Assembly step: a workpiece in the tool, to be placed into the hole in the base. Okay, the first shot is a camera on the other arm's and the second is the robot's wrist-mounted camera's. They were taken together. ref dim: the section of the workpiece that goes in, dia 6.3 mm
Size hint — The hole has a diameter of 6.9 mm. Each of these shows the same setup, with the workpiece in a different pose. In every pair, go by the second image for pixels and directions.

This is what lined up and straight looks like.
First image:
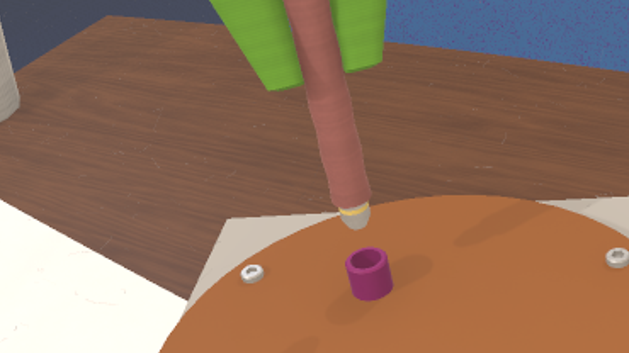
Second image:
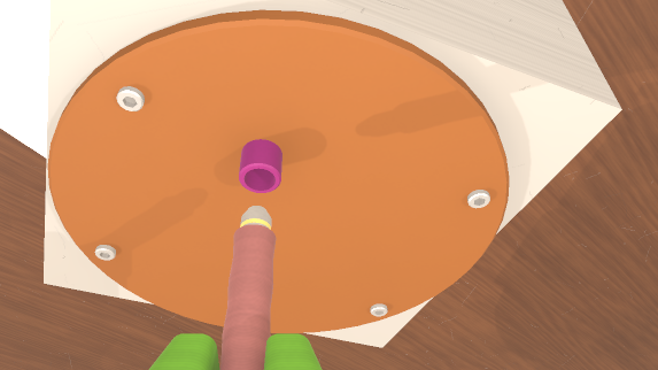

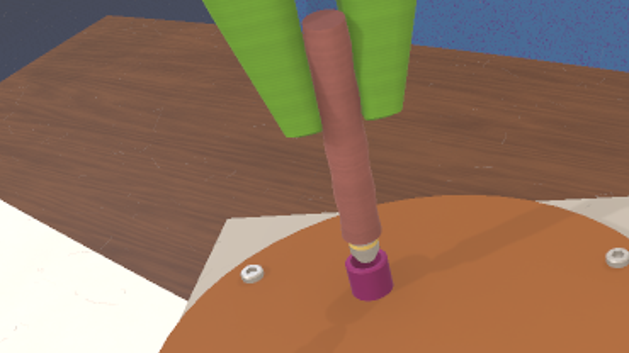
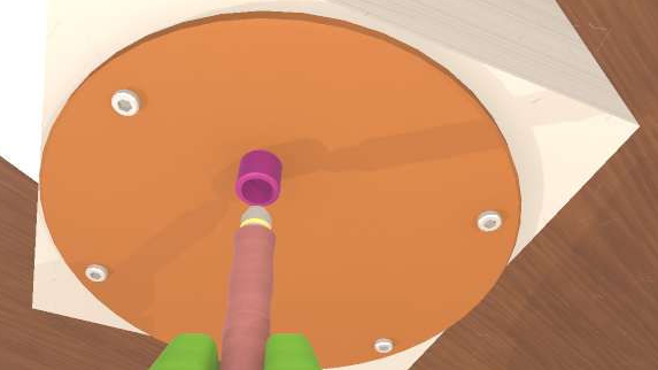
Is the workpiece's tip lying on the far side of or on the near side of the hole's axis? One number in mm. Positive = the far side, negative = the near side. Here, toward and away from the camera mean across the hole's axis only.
3.1
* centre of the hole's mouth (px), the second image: [257, 191]

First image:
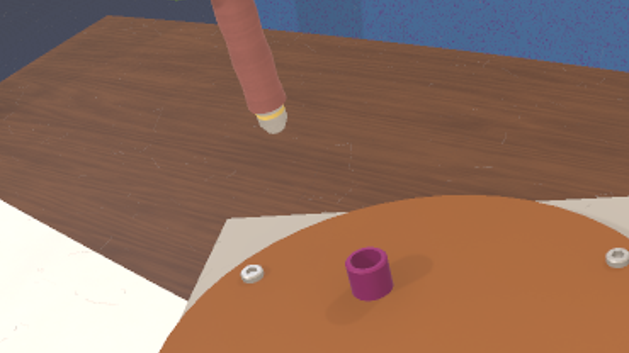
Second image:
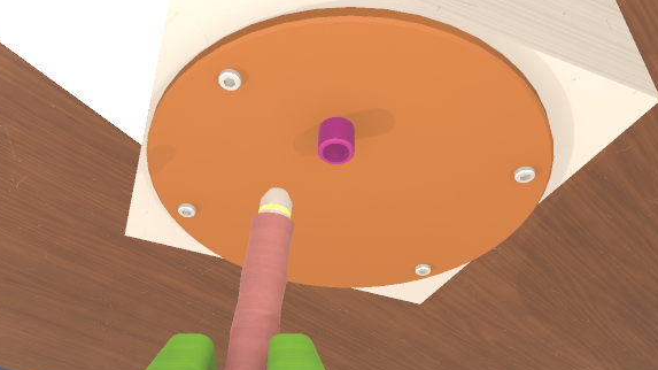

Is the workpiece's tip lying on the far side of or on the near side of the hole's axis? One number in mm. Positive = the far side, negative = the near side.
-16.6
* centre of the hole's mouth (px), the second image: [336, 152]

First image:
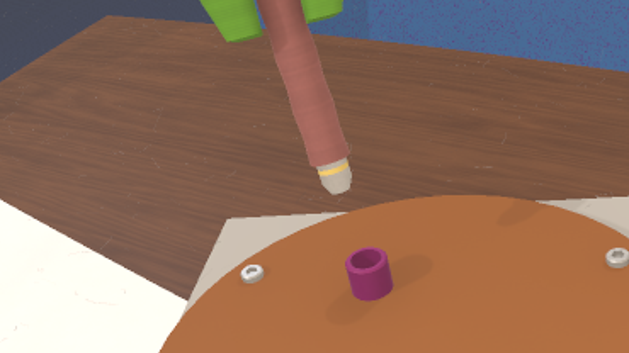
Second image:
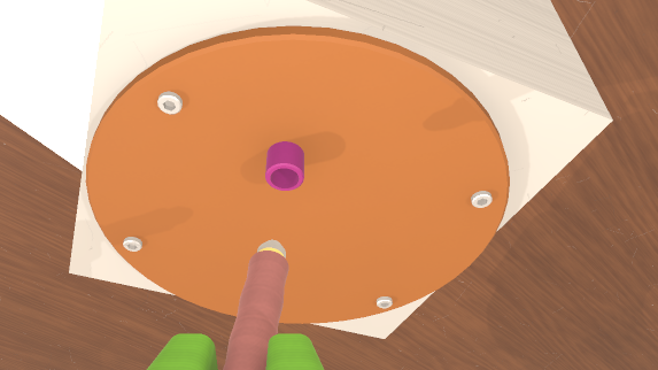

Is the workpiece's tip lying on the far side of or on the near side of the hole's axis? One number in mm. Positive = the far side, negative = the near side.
1.8
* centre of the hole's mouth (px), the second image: [284, 178]

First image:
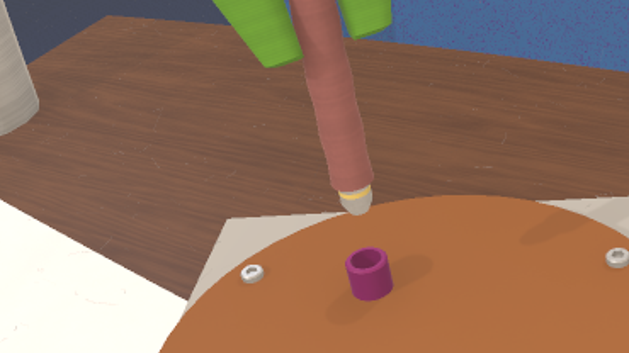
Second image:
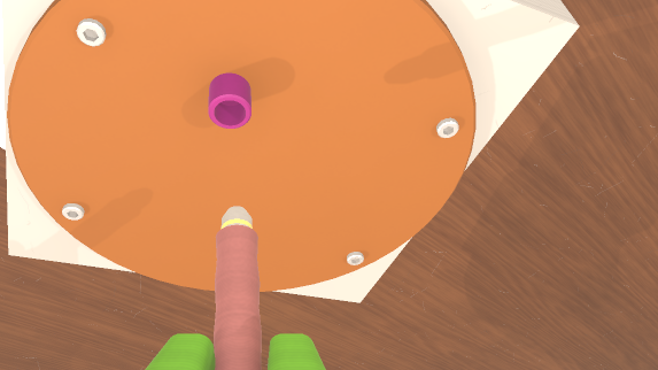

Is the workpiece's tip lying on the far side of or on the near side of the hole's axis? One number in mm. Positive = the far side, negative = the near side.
10.3
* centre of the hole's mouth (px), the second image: [230, 113]
